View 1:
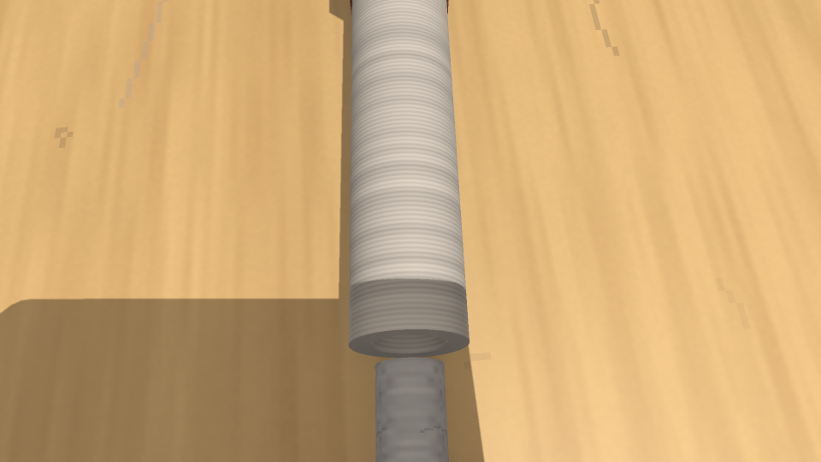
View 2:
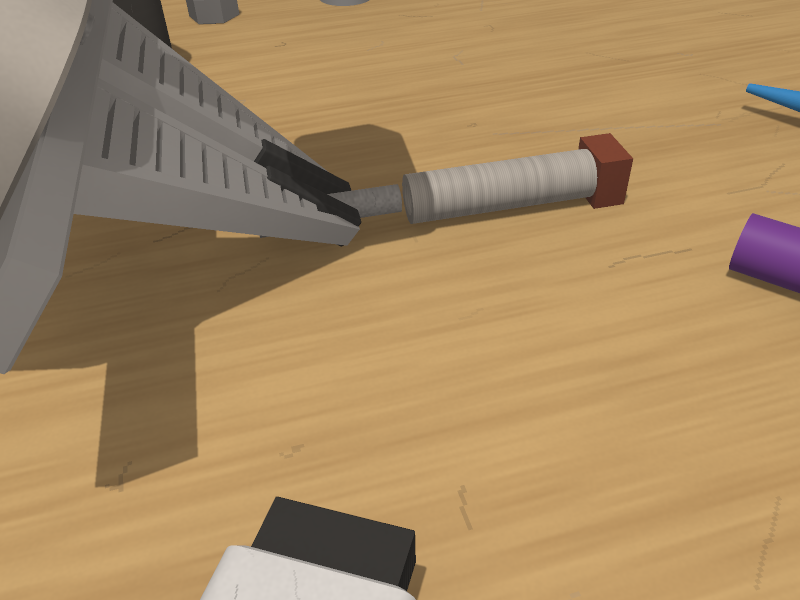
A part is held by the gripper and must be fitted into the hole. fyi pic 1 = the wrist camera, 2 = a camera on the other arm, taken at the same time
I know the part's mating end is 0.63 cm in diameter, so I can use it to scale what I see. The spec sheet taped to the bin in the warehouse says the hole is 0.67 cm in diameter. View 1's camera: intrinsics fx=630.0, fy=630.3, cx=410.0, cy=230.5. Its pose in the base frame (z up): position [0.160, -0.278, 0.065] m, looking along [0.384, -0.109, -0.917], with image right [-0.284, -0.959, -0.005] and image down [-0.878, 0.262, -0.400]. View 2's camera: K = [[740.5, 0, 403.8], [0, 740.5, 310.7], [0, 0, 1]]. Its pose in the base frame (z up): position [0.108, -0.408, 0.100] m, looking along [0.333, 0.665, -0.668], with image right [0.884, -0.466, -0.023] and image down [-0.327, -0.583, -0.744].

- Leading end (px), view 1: x=409, y=364
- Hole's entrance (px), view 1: x=409, y=344
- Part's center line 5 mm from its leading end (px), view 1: x=411, y=421
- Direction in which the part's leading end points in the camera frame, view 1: [-0.03, -0.92, 0.40]
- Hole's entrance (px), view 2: x=407, y=199
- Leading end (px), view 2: x=399, y=198
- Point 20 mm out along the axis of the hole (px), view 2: x=320, y=212
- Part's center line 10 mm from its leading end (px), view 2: x=355, y=204
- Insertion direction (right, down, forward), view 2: [0.97, -0.17, 0.15]
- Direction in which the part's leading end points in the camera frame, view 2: [0.97, -0.17, 0.15]
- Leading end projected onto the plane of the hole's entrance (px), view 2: x=407, y=196
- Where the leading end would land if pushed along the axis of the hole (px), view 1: x=409, y=343
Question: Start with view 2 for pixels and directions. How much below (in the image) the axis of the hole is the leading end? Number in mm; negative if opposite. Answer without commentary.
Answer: -1
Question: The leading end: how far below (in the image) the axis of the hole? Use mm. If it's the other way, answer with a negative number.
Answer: -1
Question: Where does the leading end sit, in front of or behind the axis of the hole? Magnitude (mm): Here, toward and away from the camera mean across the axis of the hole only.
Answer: 0 mm
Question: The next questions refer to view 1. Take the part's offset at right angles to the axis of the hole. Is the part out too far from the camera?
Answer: No
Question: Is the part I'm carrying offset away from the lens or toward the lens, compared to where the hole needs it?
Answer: It's offset toward the lens.
